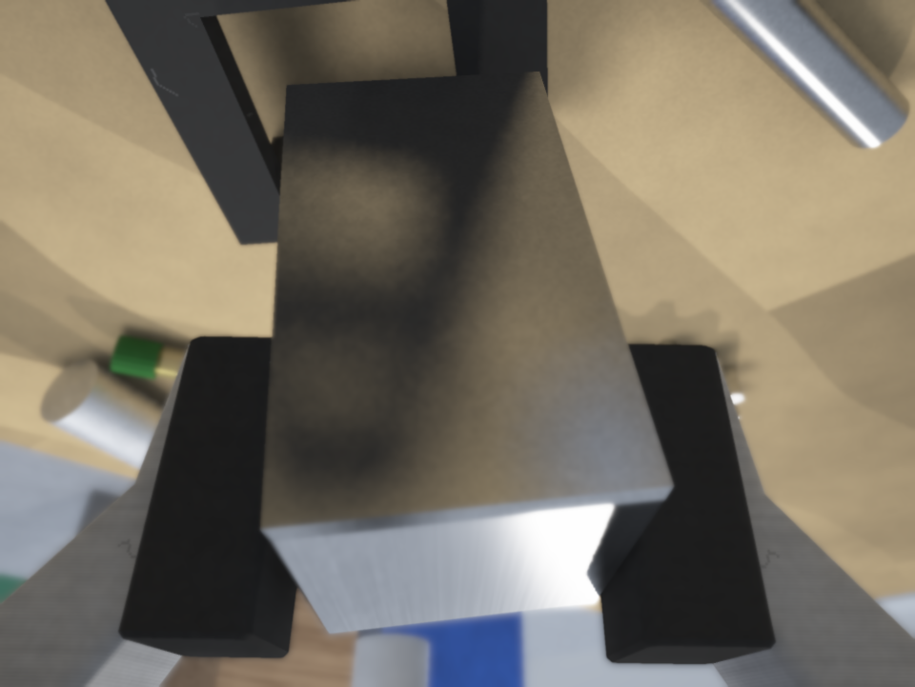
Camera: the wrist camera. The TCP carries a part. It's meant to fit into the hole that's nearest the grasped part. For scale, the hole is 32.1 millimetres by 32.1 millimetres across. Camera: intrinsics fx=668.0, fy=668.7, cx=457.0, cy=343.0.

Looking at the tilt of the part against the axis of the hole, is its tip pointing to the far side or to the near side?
far side
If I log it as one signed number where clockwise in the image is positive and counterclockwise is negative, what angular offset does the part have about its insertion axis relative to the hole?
8°
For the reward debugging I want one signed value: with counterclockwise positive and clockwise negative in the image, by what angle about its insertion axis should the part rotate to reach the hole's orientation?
8°
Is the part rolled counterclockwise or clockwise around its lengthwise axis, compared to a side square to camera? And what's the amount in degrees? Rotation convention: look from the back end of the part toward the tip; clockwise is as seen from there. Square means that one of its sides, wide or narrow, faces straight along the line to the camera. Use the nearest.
clockwise, 4°
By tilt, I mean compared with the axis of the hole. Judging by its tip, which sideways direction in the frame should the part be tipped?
Right
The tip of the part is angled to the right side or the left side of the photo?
It is angled to the left side.
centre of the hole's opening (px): [351, 111]
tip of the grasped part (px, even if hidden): [418, 174]
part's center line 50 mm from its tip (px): [461, 525]
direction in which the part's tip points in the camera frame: [-0.11, -0.81, 0.58]
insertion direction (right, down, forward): [0.02, -0.82, 0.57]
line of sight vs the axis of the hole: 37°
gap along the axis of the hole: 0.012 m
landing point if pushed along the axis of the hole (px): [422, 118]
